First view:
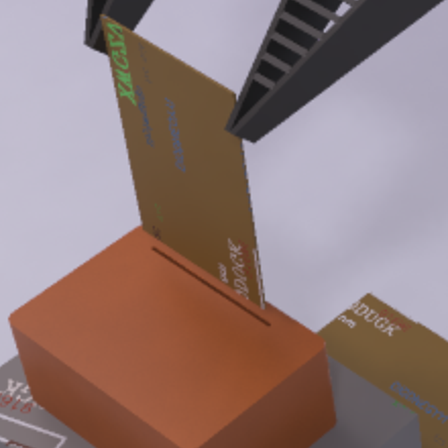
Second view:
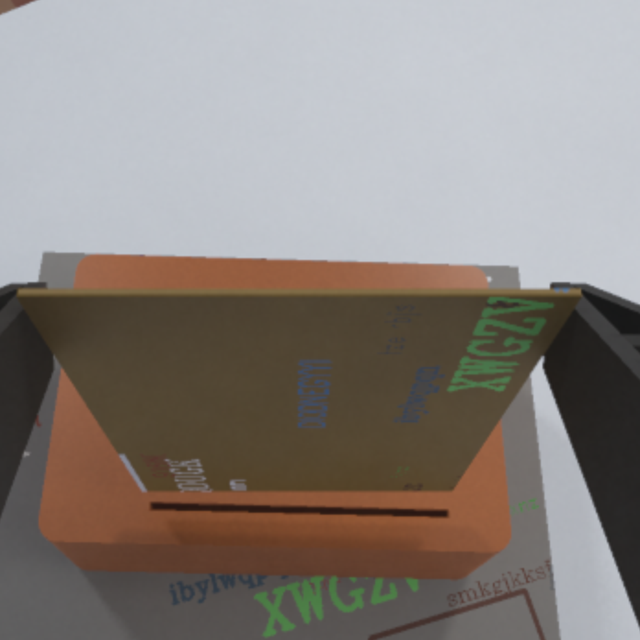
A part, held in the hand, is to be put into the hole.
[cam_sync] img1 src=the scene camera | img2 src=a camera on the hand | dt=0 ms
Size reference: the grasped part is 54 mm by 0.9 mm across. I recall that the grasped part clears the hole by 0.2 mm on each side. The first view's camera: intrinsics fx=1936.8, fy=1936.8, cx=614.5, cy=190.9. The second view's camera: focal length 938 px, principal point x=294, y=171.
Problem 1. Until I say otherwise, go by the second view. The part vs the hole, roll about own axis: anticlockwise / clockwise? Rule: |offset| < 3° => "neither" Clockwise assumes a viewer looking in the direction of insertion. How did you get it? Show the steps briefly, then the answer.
Across its bottom, its midline runs from x=150, y=489 to x=444, y=489
Matched to the hole, that would run from x=150, y=486 to x=444, y=491
So it's rolled about 1° anticlockwise
Answer: neither

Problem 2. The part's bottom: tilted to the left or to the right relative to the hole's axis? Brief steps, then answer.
Bottom at x=297, y=489
50 mm back along its center line: x=298, y=403
If it were straight, that would be at x=310, y=403
The difference has a component of 12.6 px to the left
At about 7.77 px/mm, that's 12.6 / 7.77 = 1.6 mm
Its rear end leans asin(1.6 / 50) = 2° that way, so its bottom points to the right
Answer: Right

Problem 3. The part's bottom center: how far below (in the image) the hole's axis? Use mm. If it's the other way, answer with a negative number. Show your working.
Bottom at x=297, y=489, hole at x=299, y=509
Gap along the axis ≈ 9.1 mm
Pushed straight in, it lands at x=295, y=500
Its miss has a component of 9.8 px toward the top of the picture
Scale that way ≈ 5.72 px/mm
Offset = 9.8 / 5.72 = 1.7 mm
Answer: -1.7
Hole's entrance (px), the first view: x=210, y=285
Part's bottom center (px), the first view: x=203, y=268
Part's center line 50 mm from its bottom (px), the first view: x=182, y=148
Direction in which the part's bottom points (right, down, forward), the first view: [-0.03, 0.73, 0.69]
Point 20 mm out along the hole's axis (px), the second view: x=303, y=485
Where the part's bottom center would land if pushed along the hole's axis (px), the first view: x=207, y=289

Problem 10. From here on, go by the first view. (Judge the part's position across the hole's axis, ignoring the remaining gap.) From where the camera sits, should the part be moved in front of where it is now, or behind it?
behind
